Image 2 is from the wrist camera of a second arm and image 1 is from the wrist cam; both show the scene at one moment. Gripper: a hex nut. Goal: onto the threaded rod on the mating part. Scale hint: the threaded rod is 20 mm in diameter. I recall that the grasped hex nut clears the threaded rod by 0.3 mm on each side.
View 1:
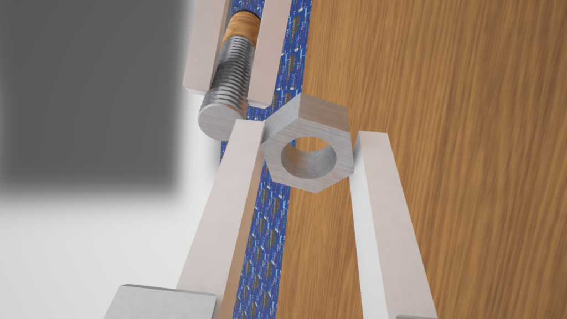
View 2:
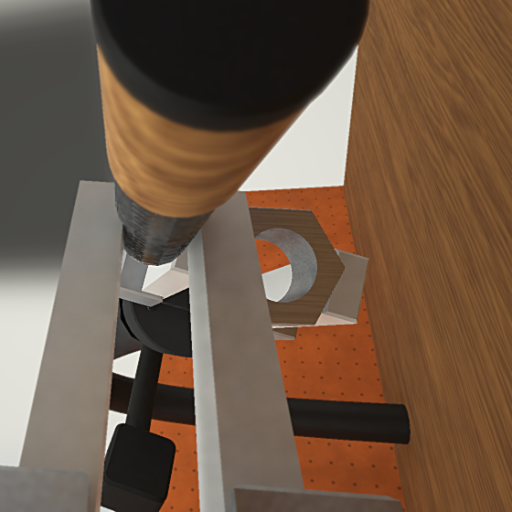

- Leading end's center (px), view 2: (280, 264)
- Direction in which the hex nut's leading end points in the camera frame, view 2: [0.08, -0.17, -0.98]
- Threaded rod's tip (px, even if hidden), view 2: (153, 230)
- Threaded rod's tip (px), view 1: (221, 124)
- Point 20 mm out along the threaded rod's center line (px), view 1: (212, 157)
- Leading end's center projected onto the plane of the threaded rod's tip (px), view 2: (282, 264)
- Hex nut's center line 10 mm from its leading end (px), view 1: (308, 147)
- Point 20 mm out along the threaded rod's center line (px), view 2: (149, 242)
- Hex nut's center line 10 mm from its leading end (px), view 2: (267, 269)
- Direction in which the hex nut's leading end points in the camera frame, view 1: [0.09, -0.65, 0.75]
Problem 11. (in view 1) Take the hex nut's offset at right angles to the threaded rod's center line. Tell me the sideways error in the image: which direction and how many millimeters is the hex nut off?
Right, 36 mm
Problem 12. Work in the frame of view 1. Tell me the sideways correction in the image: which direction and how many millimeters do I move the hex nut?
Left, 36 mm
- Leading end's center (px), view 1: (309, 131)
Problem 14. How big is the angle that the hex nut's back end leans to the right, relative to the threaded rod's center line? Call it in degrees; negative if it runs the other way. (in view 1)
-5
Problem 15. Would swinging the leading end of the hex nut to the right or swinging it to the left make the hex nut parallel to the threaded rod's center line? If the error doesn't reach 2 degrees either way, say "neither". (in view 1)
Left
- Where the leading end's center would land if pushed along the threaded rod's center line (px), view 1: (309, 129)
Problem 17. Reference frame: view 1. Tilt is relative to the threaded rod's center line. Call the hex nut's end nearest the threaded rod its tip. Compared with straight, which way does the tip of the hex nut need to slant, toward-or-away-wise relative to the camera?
Toward the camera
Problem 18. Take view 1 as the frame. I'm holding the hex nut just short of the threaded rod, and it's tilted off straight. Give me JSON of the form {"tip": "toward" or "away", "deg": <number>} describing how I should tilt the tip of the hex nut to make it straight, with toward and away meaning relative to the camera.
{"tip": "toward", "deg": 2}
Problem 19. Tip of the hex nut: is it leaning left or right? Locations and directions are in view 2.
Right.
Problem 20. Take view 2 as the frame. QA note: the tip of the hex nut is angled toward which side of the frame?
Right
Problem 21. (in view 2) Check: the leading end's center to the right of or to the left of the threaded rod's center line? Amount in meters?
0.035 m right
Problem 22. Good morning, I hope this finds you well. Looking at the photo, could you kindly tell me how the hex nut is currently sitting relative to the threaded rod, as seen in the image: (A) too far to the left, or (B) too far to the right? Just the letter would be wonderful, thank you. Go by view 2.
B
